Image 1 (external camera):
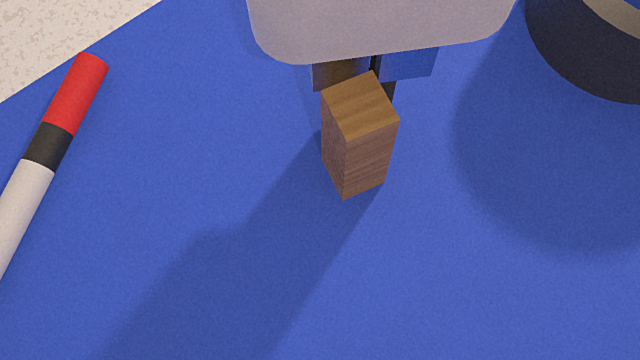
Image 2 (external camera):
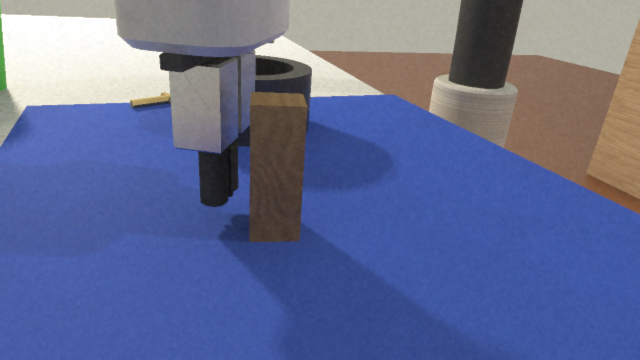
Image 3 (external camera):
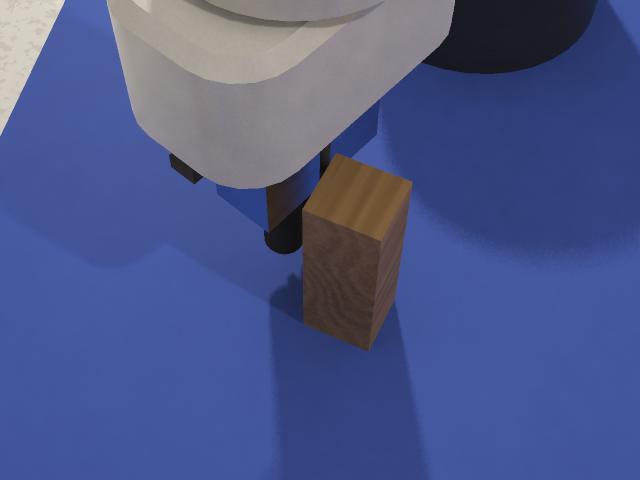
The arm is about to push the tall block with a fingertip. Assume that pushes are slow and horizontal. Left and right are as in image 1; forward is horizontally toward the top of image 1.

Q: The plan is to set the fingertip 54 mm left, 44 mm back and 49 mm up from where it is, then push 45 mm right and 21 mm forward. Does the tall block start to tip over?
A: Yes.
